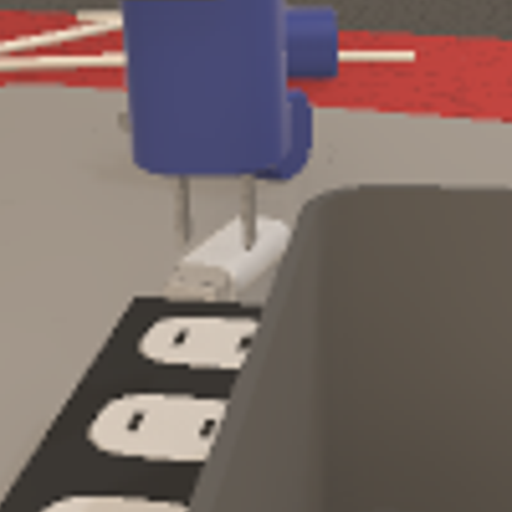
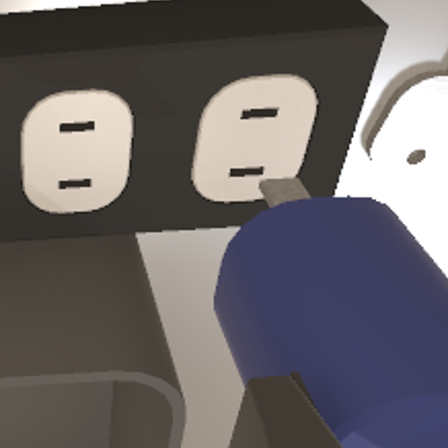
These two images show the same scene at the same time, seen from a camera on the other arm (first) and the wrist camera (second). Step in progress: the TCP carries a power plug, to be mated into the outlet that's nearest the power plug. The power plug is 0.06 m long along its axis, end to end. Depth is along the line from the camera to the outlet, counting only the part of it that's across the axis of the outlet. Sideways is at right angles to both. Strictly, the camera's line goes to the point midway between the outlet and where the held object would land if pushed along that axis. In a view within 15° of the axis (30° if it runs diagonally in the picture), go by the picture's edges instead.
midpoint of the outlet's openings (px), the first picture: x=212, y=340
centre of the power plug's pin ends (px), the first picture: x=217, y=243
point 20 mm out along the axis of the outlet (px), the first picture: x=208, y=242
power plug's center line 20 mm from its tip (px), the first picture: x=210, y=141
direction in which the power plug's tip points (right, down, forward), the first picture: [0.08, 0.97, 0.22]
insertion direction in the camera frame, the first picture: [0.05, 0.97, 0.22]
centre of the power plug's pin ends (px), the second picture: x=269, y=212
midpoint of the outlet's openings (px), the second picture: x=252, y=143
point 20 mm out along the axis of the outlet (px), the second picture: x=284, y=199
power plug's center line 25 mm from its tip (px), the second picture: x=319, y=299
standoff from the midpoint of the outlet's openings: 21 mm
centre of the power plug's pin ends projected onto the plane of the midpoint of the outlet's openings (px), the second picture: x=237, y=154
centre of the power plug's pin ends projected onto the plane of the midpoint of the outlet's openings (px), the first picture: x=220, y=346

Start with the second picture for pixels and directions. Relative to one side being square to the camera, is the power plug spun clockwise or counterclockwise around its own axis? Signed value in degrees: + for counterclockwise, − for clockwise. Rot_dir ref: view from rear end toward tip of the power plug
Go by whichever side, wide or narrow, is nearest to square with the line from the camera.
-33.5

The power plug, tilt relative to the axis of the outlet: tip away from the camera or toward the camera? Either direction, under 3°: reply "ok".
ok

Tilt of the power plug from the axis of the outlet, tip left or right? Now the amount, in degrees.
0.8° left

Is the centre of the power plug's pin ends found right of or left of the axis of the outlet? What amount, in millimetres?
3 mm left

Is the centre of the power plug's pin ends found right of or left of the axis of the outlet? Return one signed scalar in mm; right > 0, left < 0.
-3

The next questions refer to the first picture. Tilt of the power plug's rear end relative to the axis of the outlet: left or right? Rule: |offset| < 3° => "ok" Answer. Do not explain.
ok
